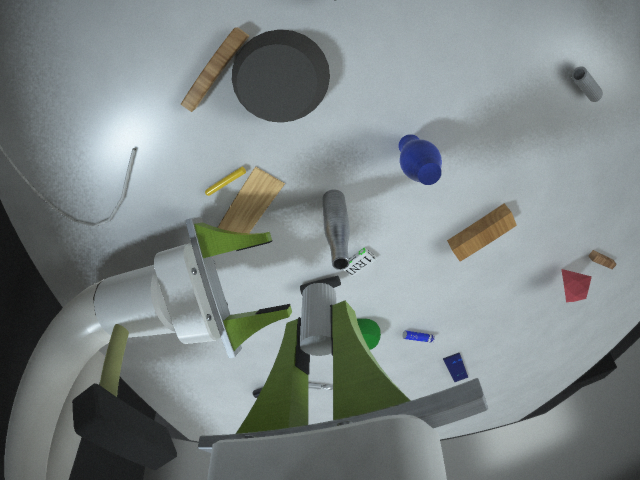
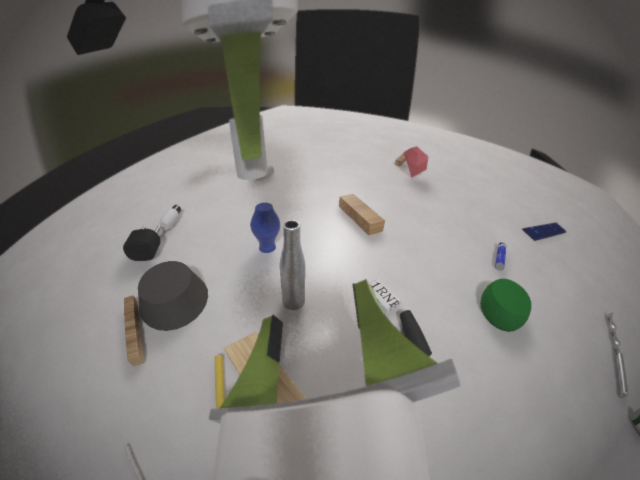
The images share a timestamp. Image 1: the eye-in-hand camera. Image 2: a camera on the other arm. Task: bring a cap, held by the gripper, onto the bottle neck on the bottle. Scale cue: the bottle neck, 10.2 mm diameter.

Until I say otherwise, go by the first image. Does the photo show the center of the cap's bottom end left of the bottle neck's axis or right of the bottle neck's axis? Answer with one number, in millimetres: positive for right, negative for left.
-12
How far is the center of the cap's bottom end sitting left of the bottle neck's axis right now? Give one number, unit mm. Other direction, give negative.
+12
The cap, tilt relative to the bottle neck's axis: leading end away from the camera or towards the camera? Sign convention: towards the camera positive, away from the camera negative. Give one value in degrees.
-3
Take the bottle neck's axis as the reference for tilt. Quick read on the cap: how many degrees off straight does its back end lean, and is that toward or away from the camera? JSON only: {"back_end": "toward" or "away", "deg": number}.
{"back_end": "toward", "deg": 3}
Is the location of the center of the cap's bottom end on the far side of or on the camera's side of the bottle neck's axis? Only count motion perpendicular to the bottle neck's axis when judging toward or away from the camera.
Camera's side
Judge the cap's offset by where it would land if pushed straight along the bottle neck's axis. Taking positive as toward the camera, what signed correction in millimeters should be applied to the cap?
-16 mm
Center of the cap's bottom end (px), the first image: (319, 294)
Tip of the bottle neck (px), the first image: (340, 263)
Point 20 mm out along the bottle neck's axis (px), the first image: (343, 290)
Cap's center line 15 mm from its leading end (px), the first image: (319, 320)
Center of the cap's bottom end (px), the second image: (252, 173)
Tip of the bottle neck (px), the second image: (291, 224)
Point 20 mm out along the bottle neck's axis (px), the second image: (291, 193)
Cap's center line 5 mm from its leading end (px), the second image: (251, 164)
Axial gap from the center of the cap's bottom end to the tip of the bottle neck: 35 mm
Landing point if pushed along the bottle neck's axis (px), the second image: (257, 231)
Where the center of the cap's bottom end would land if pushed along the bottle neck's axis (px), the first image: (317, 243)
